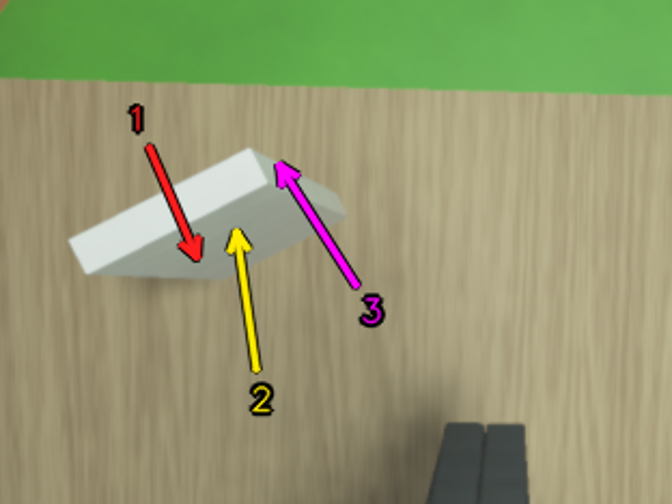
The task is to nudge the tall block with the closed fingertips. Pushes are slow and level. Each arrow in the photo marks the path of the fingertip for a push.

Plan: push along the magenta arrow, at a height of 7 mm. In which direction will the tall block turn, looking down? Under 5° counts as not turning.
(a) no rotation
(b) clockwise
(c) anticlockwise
c
